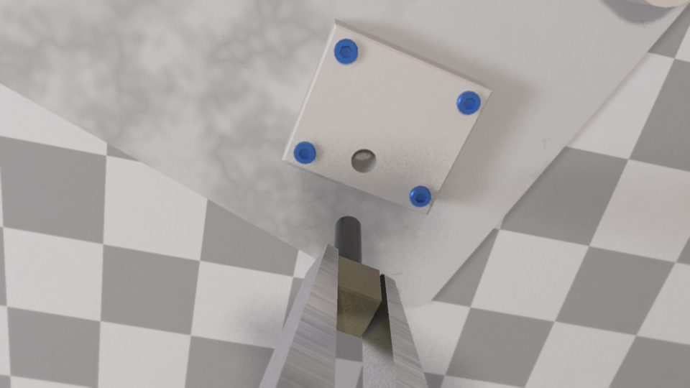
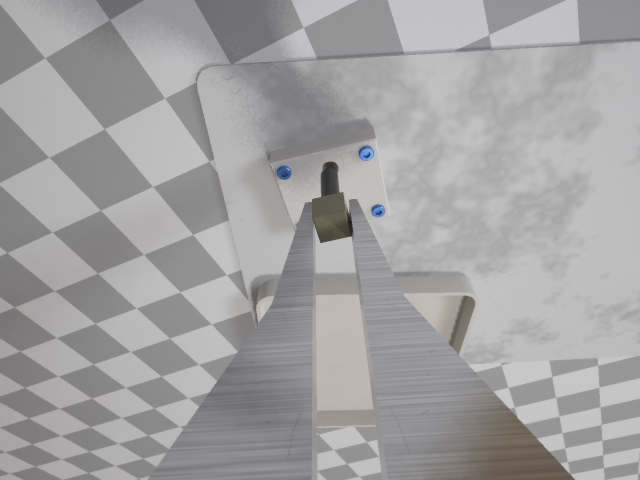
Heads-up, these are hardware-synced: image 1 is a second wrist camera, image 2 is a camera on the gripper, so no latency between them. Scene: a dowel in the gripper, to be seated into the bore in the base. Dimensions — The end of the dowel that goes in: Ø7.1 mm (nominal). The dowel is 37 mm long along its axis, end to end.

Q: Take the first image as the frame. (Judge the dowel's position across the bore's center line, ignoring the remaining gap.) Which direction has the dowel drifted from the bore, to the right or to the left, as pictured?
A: It has drifted to the left.

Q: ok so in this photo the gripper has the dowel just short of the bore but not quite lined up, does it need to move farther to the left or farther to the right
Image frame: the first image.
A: farther to the right
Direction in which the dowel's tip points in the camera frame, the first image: [0.01, -0.44, 0.90]
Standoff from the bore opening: 24.7 mm
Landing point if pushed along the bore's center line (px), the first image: x=346, y=189
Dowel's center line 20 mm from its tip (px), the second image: x=330, y=201

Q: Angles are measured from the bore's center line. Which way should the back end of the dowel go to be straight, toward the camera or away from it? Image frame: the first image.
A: Toward the camera, by 2°.
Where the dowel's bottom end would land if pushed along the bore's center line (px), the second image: x=327, y=147
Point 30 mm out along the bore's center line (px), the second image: x=332, y=205
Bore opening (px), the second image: x=330, y=169
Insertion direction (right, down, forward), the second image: [-0.03, -0.62, 0.78]

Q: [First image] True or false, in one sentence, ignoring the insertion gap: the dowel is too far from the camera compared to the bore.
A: True, it is too far from the camera.
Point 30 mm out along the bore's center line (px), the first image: x=369, y=202
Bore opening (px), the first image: x=363, y=161
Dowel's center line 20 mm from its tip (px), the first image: x=347, y=267
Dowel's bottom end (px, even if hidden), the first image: x=348, y=226
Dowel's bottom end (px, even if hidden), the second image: x=329, y=175
